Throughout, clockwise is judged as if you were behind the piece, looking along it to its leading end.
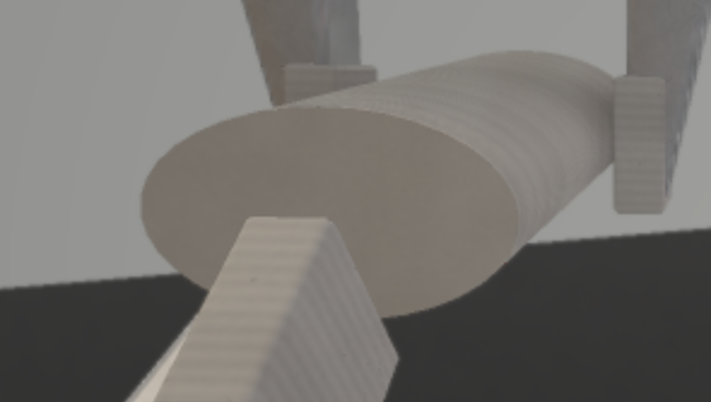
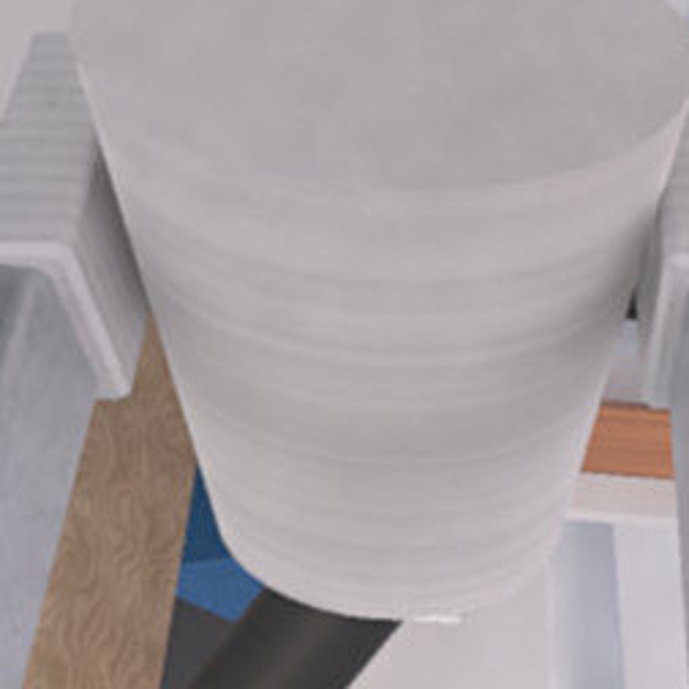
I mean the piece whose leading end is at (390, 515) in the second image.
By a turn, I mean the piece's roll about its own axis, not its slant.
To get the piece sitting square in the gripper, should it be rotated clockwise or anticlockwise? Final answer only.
anticlockwise
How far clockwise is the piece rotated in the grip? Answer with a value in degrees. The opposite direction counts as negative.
2
